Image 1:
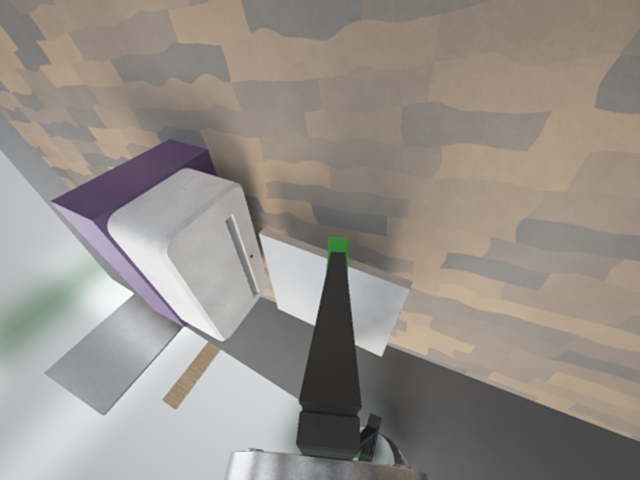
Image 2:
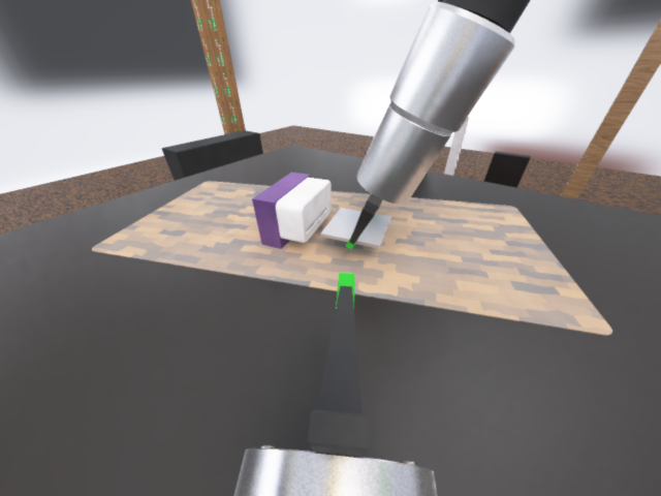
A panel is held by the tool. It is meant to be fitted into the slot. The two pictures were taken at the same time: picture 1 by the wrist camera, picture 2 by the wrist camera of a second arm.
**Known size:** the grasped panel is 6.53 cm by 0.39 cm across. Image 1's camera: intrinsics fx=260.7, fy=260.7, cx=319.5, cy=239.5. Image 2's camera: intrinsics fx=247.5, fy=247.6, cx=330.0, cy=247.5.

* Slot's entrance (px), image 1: [245, 263]
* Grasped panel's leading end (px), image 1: [272, 274]
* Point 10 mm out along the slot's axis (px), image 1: [260, 269]
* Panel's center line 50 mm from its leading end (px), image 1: [361, 312]
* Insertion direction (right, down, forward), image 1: [-0.90, -0.31, 0.32]
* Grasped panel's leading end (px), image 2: [331, 220]
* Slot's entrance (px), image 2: [318, 218]
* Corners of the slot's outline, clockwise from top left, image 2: [328, 205], [328, 208], [306, 233], [306, 230]
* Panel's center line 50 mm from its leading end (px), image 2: [372, 228]
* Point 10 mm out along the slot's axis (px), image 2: [325, 219]
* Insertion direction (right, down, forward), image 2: [-0.93, -0.21, 0.31]
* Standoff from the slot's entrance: 17.7 mm
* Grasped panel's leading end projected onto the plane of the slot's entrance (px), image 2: [318, 218]
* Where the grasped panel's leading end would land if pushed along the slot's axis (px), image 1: [245, 263]
